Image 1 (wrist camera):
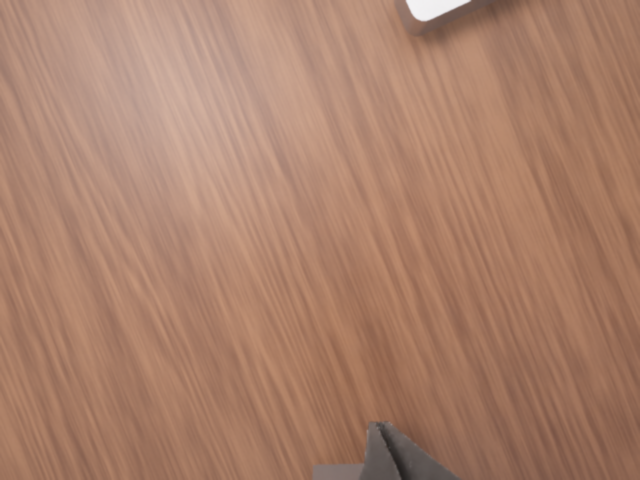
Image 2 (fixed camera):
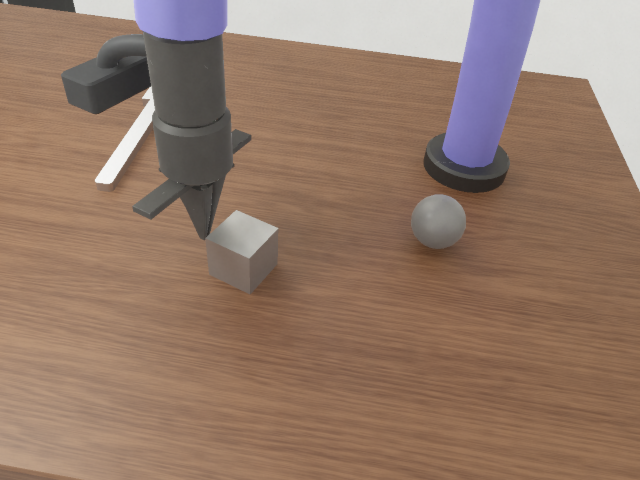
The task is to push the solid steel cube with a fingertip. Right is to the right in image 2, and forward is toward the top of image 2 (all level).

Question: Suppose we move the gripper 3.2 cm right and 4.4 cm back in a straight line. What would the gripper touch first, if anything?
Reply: The solid steel cube
